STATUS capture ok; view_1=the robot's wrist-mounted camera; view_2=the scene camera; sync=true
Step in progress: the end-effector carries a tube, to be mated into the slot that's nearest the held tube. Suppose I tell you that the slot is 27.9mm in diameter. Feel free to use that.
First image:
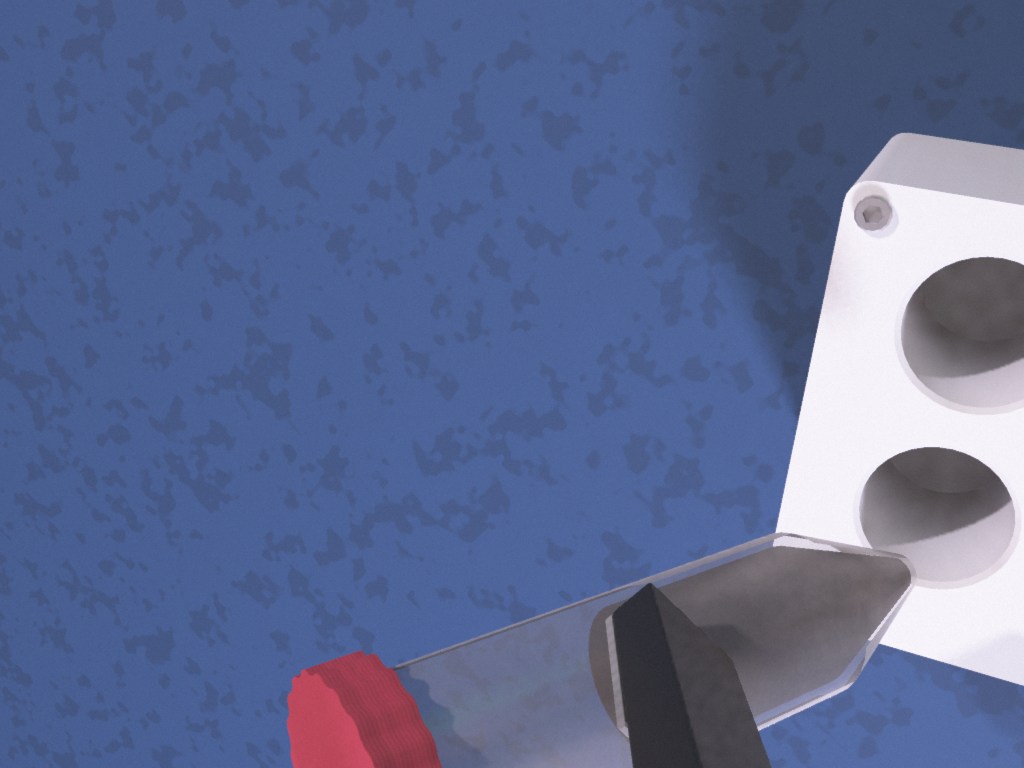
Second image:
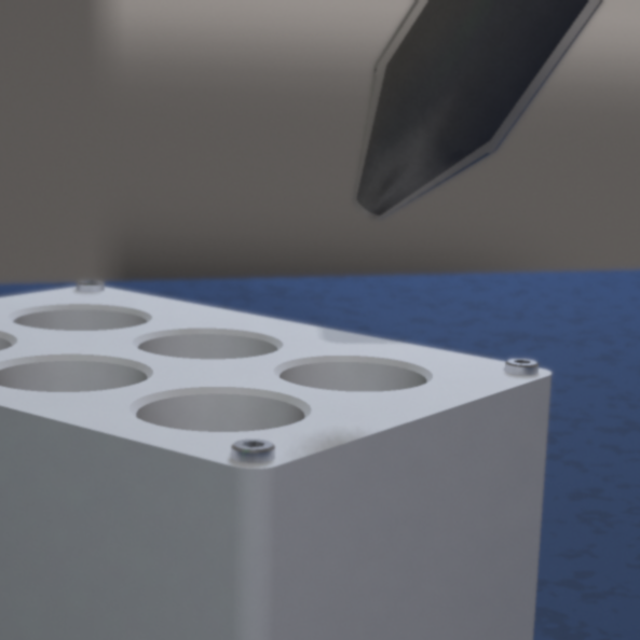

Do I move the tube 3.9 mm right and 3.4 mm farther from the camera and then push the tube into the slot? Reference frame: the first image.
No. Swing the tube's back end 34° right and 2° closer to the camera, pivoting on its leading end. Then make that move, and guide it straight in.
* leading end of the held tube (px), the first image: (900, 572)
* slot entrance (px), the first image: (934, 517)
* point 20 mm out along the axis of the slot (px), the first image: (927, 565)
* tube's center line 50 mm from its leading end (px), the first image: (666, 667)
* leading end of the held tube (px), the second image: (367, 208)
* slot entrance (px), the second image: (353, 372)
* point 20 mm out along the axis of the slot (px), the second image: (357, 267)
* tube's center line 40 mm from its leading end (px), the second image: (492, 24)
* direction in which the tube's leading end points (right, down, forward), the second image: [-0.55, 0.71, 0.44]
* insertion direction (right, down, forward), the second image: [-0.05, 0.97, 0.25]
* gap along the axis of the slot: 31.5 mm
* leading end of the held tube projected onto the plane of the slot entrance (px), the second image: (361, 379)
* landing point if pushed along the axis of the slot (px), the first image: (915, 497)

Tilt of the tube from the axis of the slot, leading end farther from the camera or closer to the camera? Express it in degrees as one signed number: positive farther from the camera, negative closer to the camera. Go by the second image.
19
